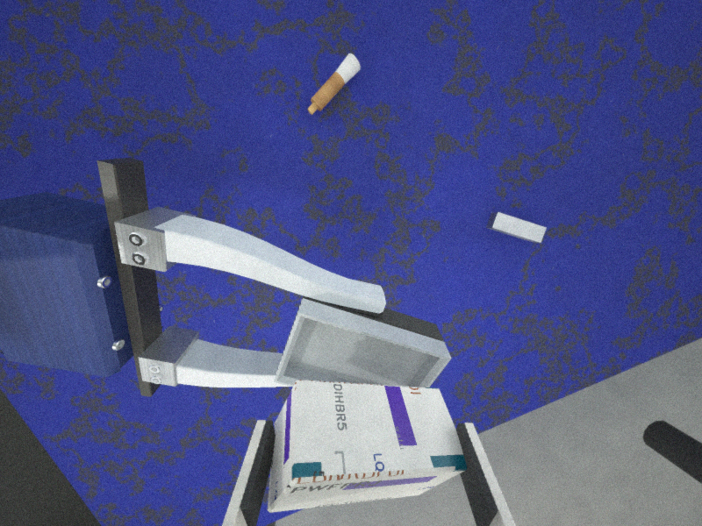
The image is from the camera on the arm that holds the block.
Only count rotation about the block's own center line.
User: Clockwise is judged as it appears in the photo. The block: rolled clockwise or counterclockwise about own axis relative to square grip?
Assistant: clockwise
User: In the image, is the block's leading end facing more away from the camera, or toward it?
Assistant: away
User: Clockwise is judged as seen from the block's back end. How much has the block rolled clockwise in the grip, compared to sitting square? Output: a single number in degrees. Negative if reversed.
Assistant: 21.7
